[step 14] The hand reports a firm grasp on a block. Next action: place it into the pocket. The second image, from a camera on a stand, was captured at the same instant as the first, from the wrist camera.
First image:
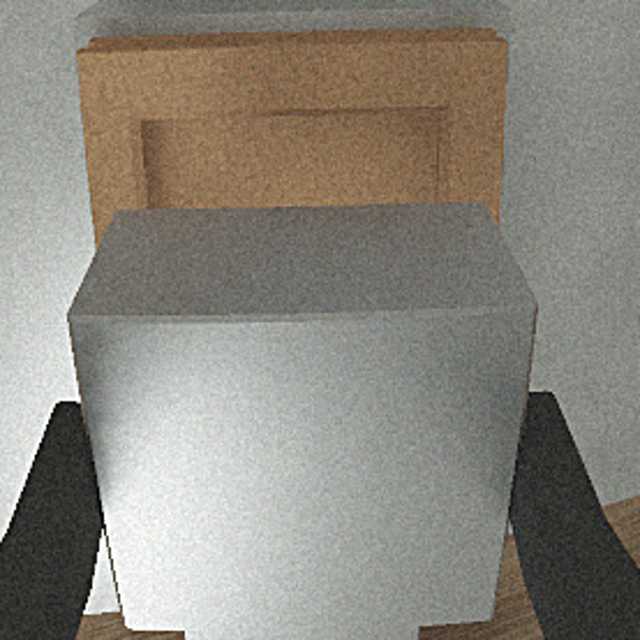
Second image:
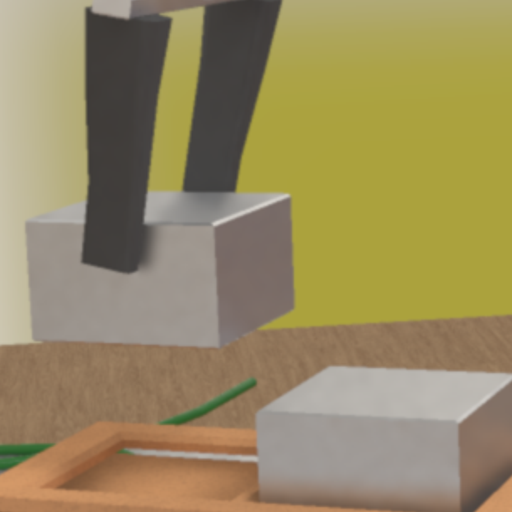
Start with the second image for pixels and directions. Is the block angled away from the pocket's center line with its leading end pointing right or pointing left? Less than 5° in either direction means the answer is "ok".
ok
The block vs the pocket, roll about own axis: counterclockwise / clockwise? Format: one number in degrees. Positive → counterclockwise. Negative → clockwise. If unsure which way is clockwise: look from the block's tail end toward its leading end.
0
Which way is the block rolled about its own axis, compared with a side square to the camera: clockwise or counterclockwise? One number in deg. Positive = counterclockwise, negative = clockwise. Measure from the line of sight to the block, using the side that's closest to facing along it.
-25
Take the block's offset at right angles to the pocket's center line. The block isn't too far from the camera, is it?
Yes, it is.
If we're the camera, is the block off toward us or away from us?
away from us
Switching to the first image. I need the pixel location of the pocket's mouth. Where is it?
[293, 258]
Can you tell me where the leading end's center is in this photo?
[302, 362]
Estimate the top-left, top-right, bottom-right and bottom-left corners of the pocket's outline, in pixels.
[138, 122], [441, 115], [430, 375], [162, 380]
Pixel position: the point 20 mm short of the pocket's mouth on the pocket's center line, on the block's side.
[293, 302]
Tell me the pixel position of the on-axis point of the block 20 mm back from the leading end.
[304, 431]
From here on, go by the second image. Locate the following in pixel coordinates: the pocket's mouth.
[172, 464]
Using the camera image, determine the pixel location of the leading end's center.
[166, 325]
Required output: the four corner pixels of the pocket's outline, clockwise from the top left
[30, 485], [122, 433], [306, 443], [227, 498]
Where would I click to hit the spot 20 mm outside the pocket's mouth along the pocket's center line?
[168, 399]
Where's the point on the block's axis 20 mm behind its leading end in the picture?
[163, 259]
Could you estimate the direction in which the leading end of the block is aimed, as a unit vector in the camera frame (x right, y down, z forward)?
[0.04, 0.98, 0.21]
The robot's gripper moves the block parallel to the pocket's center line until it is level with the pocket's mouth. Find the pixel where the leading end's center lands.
[174, 462]
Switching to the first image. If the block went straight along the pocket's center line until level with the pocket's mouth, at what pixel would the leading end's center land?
[300, 258]
